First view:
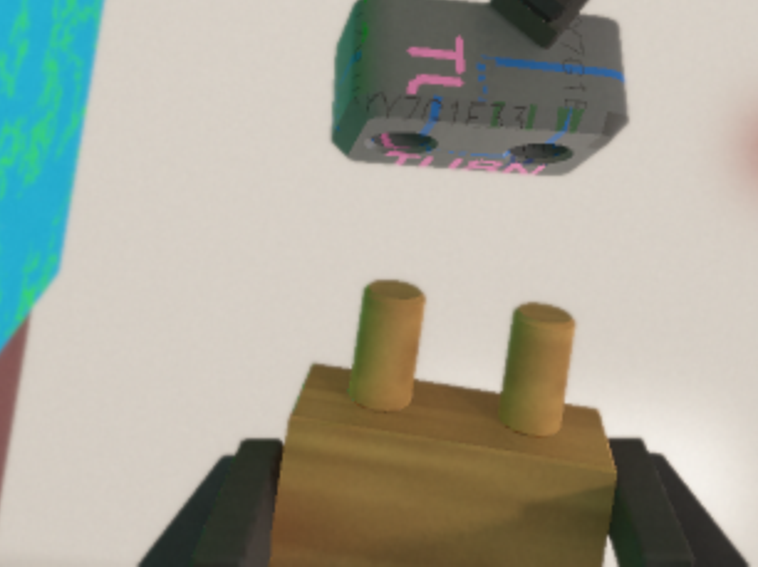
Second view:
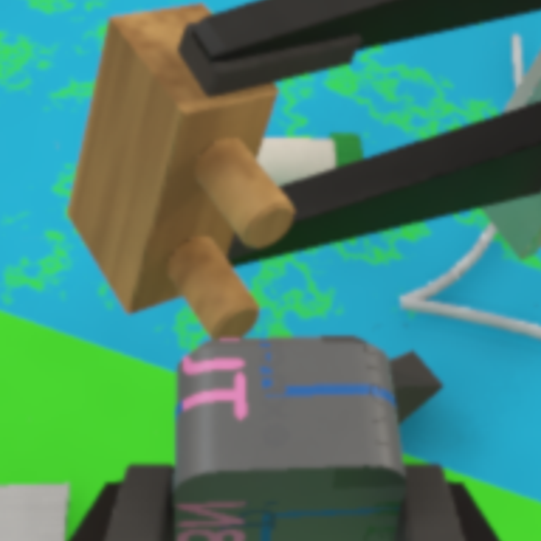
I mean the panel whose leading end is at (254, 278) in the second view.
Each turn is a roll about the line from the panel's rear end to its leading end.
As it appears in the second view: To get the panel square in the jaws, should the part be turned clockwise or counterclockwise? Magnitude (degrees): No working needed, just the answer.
2° counterclockwise
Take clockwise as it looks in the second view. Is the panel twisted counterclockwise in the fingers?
No
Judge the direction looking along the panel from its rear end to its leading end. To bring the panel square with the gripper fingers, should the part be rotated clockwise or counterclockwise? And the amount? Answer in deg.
2° clockwise
